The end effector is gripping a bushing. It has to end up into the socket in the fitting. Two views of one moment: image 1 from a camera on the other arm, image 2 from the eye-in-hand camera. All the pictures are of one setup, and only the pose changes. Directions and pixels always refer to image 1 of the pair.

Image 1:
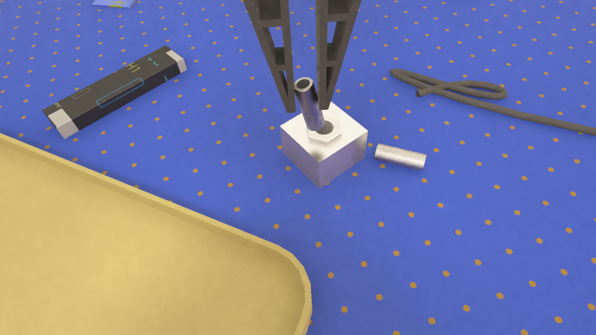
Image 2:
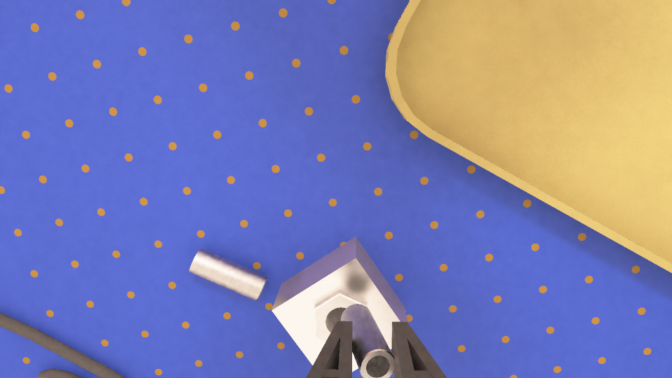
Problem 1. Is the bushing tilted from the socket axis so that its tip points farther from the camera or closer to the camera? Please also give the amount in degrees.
Farther, 1 degree
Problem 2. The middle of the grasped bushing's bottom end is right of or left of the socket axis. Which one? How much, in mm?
Left, 3.7 mm
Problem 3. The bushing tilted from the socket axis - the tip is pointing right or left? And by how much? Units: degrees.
Right, 12 degrees
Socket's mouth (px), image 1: [323, 127]

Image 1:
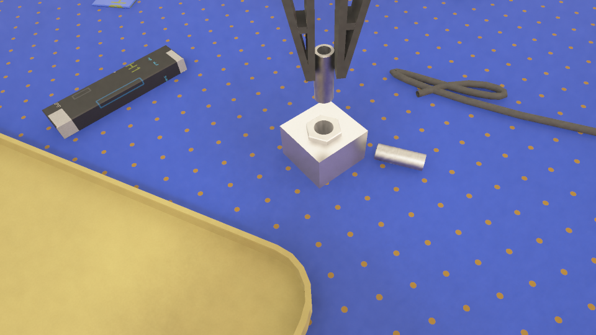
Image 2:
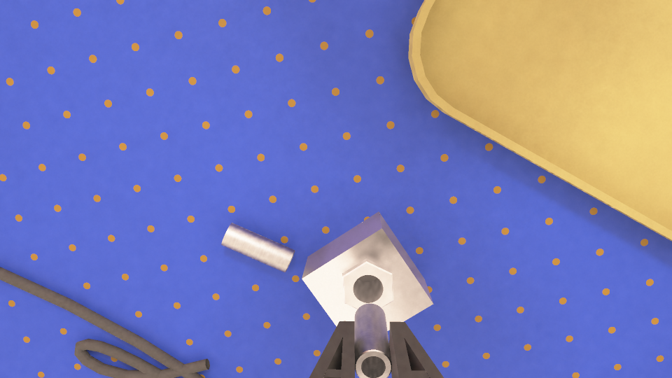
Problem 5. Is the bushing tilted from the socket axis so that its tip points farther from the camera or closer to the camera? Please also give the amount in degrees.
0 degrees
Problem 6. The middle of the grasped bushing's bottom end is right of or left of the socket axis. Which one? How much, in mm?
0.0 mm
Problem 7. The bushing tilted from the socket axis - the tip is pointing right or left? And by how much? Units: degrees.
0 degrees
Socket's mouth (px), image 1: [323, 127]

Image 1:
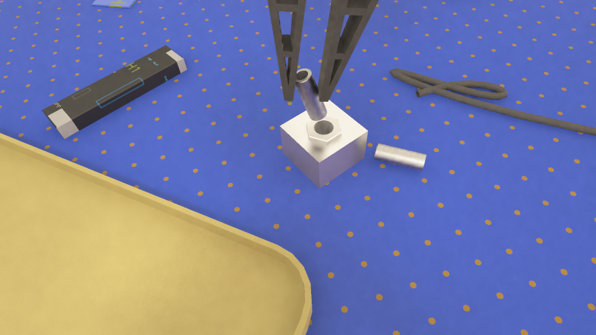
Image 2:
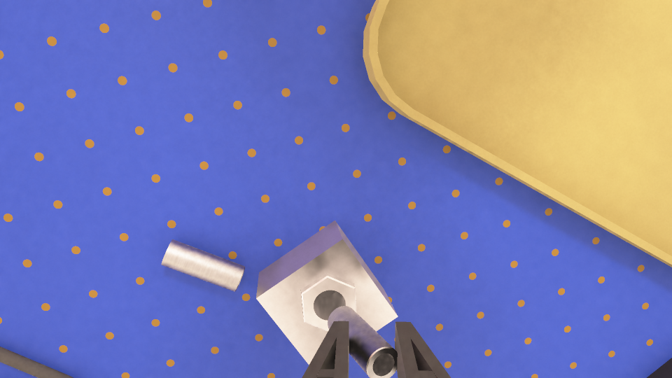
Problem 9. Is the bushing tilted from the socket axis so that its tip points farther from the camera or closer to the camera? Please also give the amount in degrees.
Farther, 3 degrees
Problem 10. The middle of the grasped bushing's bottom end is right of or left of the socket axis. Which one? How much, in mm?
Left, 2.6 mm
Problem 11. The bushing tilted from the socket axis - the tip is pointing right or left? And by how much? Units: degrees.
Right, 16 degrees
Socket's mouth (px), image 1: [323, 127]
